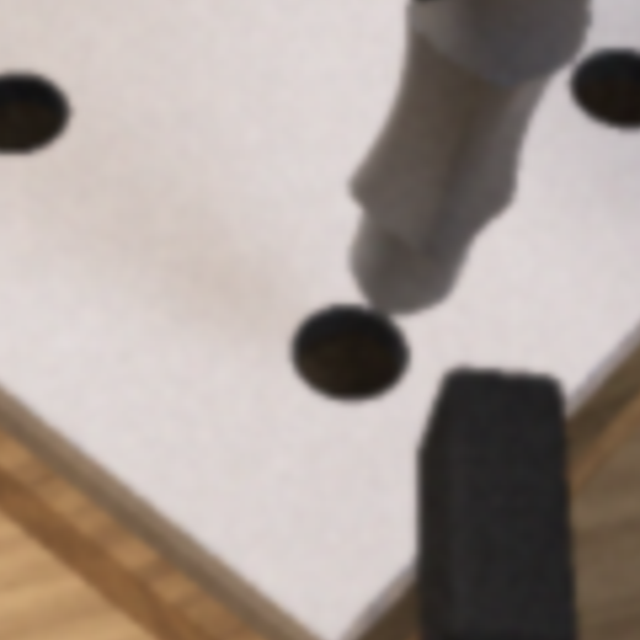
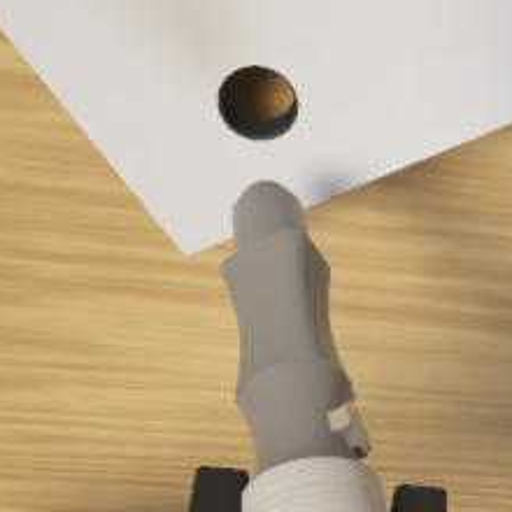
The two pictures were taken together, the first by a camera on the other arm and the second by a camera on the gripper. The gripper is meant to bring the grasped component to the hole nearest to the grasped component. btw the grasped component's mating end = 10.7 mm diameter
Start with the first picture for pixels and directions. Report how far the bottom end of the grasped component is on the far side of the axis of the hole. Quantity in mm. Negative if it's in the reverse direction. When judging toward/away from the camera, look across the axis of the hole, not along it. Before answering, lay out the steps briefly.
The first picture: tip at [395, 286], hole at [350, 352]
The second picture: tip at [265, 200], hole at [258, 104]
Let g be the gap along the axis, d the offset away from the first picture's camera, and s the offset to the right in the first picture
s ≈ 3.6 mm
In the first picture it looks 6.8 mm out along the axis: 0.57 g + 0.82 d - 0.01 s = 6.8
In the second picture it looks 12.7 mm out along the axis: 0.54 g - 0.77 d + 0.33 s = 12.7
Solving: g = 16.7 mm, d = -3.3 mm
Answer: -3.3
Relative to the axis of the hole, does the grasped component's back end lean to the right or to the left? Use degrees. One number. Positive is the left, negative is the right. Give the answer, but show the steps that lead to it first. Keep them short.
Tip at [395, 286]
30 mm back along its center line: [477, 71]
If it were straight, that would be at [426, 73]
The difference has a component of 50.3 px to the right
At about 12.02 px/mm, that's 50.3 / 12.02 = 4.2 mm
Its back end leans asin(4.2 / 30) = 8° that way, so its tip points to the left
Answer: -8
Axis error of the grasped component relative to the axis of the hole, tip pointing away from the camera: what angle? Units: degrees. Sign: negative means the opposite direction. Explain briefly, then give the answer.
Tip at [395, 286]
30 mm back along its center line: [477, 71]
If it were straight, that would be at [426, 73]
The difference has a component of 10.3 px further from the camera
At about 8.93 px/mm, that's 10.3 / 8.93 = 1.2 mm
Its back end leans asin(1.2 / 30) = 2° that way, so its tip points nearer to the camera
Answer: -2
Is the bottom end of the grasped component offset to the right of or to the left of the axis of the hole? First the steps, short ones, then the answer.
Tip at [395, 286], hole at [350, 352]
Gap along the axis ≈ 16.8 mm
Pushed straight in, it lands at [381, 382]
Its miss has a component of 34.5 px to the right
Scale that way ≈ 9.7 px/mm
Offset = 34.5 / 9.7 = 3.6 mm
Answer: right
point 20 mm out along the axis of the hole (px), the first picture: [364, 234]
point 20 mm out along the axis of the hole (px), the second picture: [252, 188]
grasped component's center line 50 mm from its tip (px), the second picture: [309, 484]
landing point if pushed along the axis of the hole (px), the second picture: [269, 131]
